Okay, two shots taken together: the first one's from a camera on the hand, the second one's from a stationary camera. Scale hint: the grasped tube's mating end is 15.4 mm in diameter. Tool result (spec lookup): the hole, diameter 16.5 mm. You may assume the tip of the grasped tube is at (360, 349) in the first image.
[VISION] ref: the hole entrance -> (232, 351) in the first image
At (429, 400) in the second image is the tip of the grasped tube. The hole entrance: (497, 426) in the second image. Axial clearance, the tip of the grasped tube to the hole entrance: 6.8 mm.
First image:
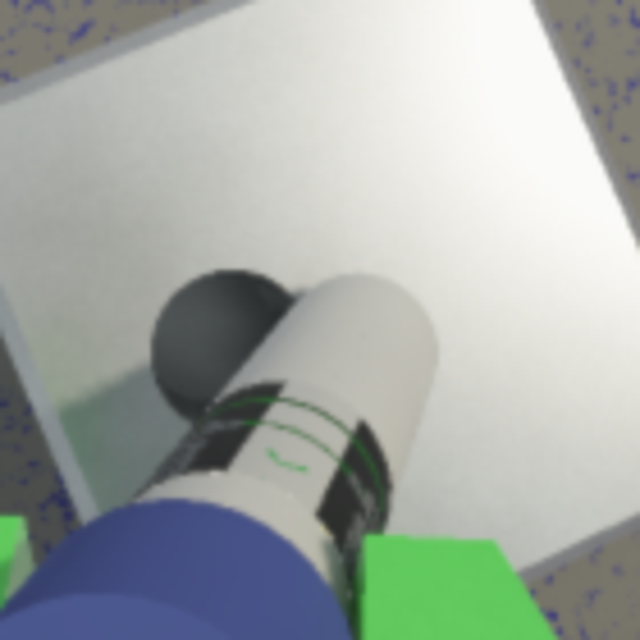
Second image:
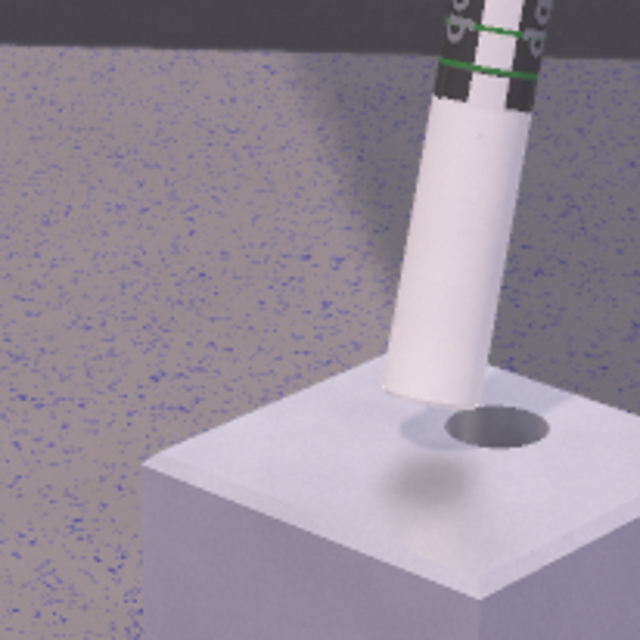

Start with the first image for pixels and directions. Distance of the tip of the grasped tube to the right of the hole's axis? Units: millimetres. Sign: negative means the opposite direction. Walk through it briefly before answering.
Leading end at (360, 349), hole at (232, 351)
Gap along the axis ≈ 6.8 mm
Pushed straight in, it lands at (351, 346)
Its miss has a component of 118.8 px to the right
Scale that way ≈ 9.85 px/mm
Offset = 118.8 / 9.85 = 12.1 mm
Answer: +12.1

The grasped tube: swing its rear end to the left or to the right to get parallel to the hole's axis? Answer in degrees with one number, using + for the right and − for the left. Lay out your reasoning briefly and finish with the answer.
Leading end at (360, 349)
50 mm back along its center line: (275, 502)
If it were straight, that would be at (464, 384)
The difference has a component of 183.7 px to the left
At about 14.29 px/mm, that's 183.7 / 14.29 = 12.9 mm
Its rear end leans asin(12.9 / 50) = 15° that way, so its leading end points to the right
Answer: +15

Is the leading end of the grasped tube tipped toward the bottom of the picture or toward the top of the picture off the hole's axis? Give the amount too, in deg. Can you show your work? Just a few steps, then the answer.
Leading end at (360, 349)
50 mm back along its center line: (275, 502)
If it were straight, that would be at (464, 384)
The difference has a component of 118.4 px toward the bottom of the picture
At about 14.65 px/mm, that's 118.4 / 14.65 = 8.1 mm
Its rear end leans asin(8.1 / 50) = 9° that way, so its leading end points toward the top of the picture
Answer: Up, 9 degrees

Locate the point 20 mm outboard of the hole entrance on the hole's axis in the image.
(248, 362)

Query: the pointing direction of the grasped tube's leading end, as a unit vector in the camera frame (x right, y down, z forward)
[0.12, -0.07, 0.99]

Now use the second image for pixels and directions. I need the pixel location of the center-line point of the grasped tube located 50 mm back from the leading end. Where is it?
(486, 82)

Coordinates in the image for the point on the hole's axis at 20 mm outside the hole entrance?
(499, 308)

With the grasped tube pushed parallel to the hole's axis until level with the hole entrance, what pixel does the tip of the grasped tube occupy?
(429, 440)

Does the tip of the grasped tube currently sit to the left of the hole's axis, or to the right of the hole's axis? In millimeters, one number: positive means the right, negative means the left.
-10.6
